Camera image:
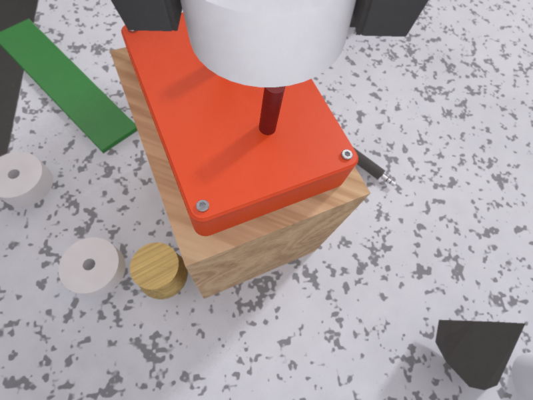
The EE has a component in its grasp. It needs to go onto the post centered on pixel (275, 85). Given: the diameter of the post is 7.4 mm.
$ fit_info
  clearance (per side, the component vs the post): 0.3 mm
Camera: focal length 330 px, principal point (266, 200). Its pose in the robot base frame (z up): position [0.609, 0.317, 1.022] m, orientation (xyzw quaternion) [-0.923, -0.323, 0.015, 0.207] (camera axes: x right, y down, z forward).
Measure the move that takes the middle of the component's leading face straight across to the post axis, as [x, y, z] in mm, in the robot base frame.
[-3.5, 15.0, 0.0]

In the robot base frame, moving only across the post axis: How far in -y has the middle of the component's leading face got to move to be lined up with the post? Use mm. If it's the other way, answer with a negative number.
-15

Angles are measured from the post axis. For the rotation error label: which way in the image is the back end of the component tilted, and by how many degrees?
Left, 6°

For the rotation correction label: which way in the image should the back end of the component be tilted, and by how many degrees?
Right, 6°

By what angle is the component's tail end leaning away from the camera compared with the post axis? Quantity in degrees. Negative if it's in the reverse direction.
2

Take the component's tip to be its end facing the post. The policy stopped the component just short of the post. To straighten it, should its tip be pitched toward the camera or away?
Its tip should be pitched away from the camera.

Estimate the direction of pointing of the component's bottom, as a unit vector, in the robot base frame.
[0.11, 0.02, -0.99]

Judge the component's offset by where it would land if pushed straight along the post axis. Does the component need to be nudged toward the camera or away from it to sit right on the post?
Away from it

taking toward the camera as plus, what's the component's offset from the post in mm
+15 mm

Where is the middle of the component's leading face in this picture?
(267, 30)

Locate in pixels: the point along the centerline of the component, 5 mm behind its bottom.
(267, 10)

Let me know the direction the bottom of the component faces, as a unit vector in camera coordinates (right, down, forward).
[-0.01, 0.44, 0.90]

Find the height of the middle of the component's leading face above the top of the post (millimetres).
33 mm

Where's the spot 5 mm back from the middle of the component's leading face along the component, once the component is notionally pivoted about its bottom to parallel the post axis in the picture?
(270, 11)

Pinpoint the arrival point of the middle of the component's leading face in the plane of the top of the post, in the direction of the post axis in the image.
(256, 116)
